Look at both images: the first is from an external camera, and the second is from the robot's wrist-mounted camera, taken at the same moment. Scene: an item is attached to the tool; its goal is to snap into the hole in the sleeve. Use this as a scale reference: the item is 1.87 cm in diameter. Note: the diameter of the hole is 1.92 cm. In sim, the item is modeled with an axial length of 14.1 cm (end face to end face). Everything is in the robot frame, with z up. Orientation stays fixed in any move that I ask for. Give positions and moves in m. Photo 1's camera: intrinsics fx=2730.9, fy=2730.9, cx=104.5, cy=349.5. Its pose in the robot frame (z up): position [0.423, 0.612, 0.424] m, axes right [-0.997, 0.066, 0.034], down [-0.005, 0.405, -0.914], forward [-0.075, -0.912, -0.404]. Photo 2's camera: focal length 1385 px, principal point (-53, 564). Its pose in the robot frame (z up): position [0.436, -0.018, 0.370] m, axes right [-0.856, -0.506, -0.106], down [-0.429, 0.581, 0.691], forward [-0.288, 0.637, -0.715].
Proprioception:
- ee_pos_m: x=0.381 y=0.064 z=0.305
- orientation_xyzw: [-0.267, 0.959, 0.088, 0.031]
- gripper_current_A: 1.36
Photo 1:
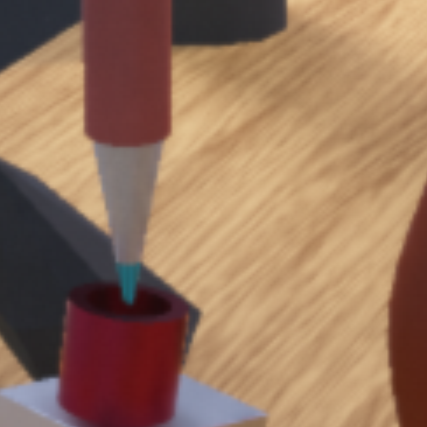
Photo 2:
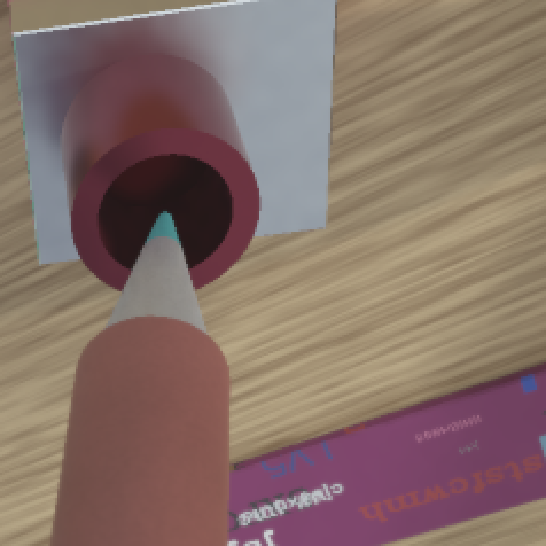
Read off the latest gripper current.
1.36 A
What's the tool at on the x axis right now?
0.381
